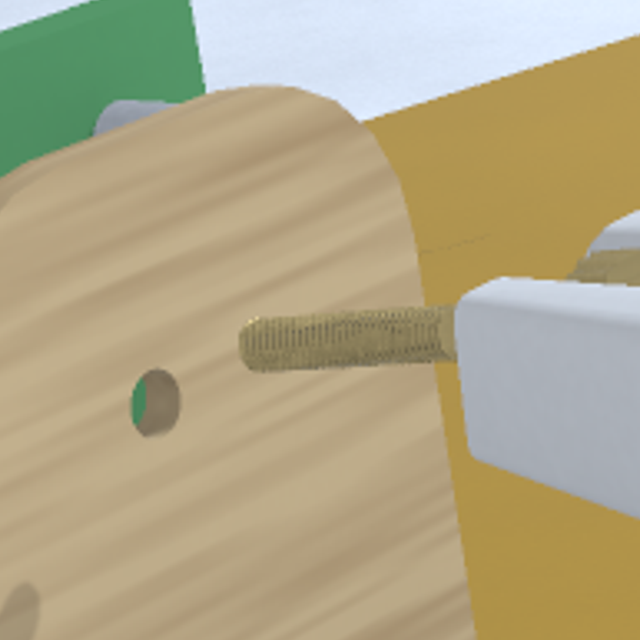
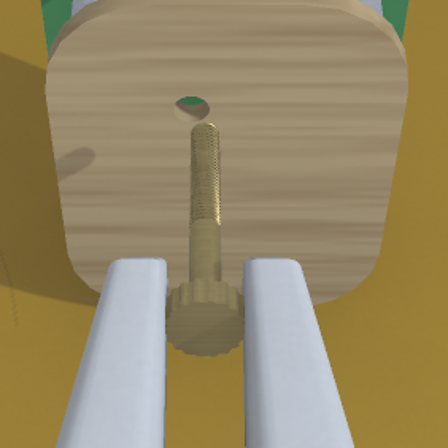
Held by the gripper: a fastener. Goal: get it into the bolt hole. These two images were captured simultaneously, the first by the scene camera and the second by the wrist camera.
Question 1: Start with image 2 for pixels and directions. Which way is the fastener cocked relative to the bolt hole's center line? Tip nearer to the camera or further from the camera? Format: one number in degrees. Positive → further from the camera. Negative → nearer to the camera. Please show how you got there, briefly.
If it were straight, the fastener would be seen about 46° from end-on
It's seen about 38° from end-on
Its back end leans 46 - 38 = 8° nearer to the camera, so its tip points further from the camera
=> 8
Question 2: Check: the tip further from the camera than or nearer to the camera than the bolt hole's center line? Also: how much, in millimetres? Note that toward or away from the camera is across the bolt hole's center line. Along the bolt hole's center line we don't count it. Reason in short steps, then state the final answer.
Image 2: tip at (205,132), bolt hole at (191,109)
Image 1: tip at (256,345), bolt hole at (155,404)
Let g be the gap along the axis, d the offset away from image 2's camera, and s the offset to the right in image 2
s ≈ 1.4 mm
In image 2 it looks 2.4 mm out along the axis: 0.71 g + 0.71 d - 0.01 s = 2.4
In image 1 it looks -3.8 mm across the axis (down is positive): 0.92 d - 0.4 s = -3.8
Solving: g = 6.9 mm, d = -3.5 mm
=> nearer, 3.5 mm
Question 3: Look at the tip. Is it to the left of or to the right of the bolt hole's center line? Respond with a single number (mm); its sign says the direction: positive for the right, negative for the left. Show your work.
Tip at (205,132), bolt hole at (191,109)
Gap along the axis ≈ 6.9 mm
Pushed straight in, it lands at (205,85)
Its miss has a component of 13.5 px to the right
Scale that way ≈ 9.36 px/mm
Offset = 13.5 / 9.36 = 1.4 mm
=> 1.4
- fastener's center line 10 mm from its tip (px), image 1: (392,336)
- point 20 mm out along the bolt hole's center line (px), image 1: (435,439)
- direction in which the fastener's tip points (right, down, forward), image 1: [-0.82, 0.02, 0.58]
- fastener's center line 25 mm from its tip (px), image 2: (205,311)
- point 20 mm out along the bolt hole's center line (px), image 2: (189,254)
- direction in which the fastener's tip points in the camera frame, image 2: [0.00, -0.67, 0.75]
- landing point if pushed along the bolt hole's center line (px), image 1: (163,335)
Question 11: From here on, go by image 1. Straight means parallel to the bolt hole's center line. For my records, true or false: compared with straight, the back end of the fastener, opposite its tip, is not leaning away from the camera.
True
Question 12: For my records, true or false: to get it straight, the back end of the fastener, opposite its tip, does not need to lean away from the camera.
False
